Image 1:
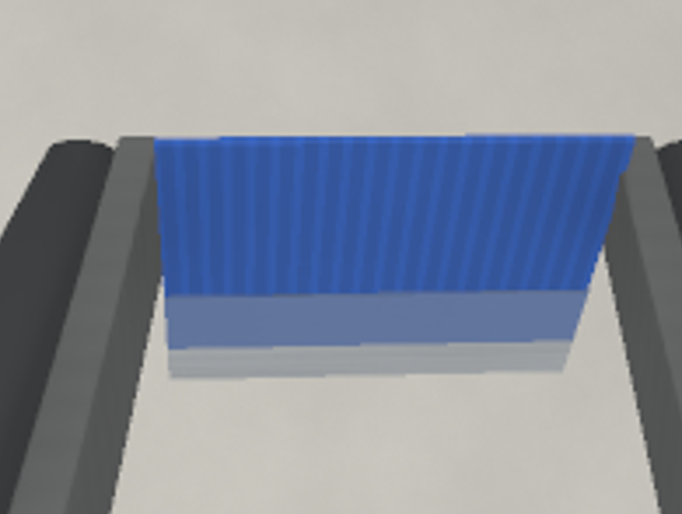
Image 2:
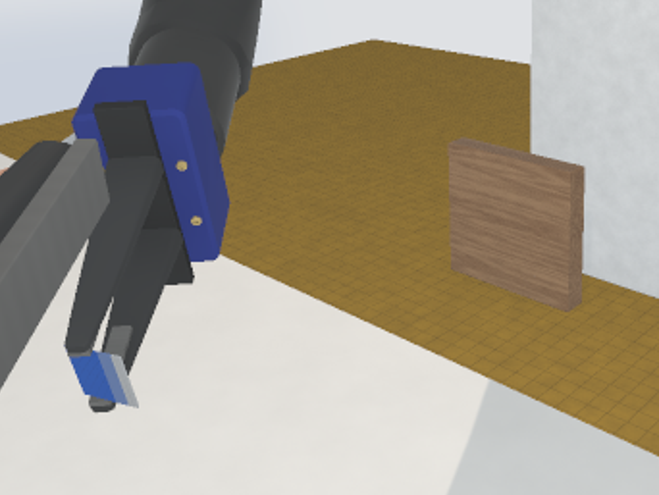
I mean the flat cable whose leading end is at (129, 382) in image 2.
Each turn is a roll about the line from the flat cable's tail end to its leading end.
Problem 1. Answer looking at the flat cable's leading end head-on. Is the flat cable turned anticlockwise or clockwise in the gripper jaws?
clockwise
